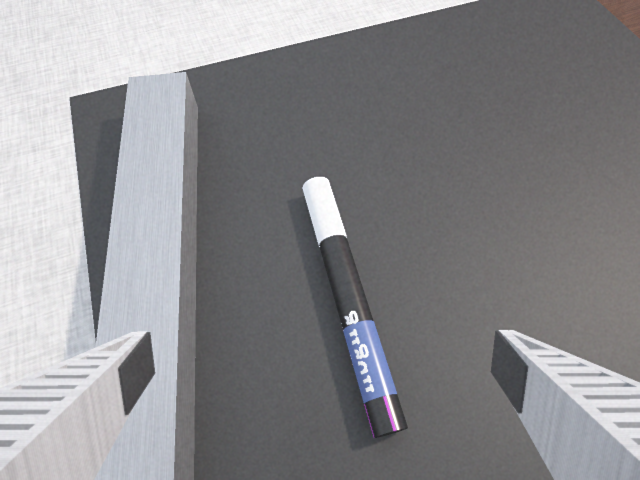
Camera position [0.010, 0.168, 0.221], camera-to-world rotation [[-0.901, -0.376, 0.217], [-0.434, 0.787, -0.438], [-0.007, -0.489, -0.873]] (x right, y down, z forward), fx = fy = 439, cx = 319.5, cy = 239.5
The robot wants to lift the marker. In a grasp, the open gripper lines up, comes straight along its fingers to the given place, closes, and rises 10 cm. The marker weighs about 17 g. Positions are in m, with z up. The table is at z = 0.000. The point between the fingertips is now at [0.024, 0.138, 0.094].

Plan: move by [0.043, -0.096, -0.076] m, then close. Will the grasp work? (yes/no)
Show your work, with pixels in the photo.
Open fingertips: [239, 199] and [415, 198]
Their height above the table: 0.019 m
Way in: clear.
The fingers overlap it by 0.003 m from their tips.
They meet a corner or a slope.
That's too steep for friction to hold.
Answer: no
